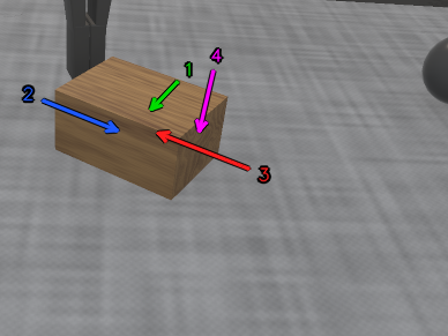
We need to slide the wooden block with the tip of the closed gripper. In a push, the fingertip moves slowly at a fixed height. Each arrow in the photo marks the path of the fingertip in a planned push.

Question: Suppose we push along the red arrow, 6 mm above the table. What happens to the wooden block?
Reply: It slides, and turns counterclockwise by about 20° (seen from above).
